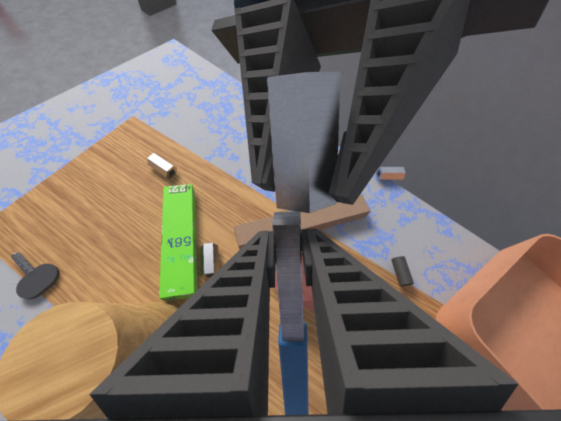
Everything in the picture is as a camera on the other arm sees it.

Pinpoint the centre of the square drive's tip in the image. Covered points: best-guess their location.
(286, 217)
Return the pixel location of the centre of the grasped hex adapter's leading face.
(304, 200)
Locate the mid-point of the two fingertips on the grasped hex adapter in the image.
(300, 193)
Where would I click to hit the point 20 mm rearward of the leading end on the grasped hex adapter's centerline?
(302, 140)
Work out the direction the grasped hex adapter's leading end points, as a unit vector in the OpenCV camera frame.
[0.07, 0.92, 0.39]
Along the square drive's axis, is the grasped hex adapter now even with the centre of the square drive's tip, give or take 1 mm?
No
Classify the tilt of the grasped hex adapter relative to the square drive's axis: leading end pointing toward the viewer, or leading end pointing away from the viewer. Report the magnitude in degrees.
4 degrees toward
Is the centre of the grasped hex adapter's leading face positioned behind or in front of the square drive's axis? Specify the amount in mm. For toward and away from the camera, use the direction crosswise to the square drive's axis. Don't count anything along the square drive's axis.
2.0 mm behind
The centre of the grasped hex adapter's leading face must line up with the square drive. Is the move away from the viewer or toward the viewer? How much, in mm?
2.0 mm toward
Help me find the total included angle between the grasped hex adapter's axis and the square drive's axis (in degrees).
4
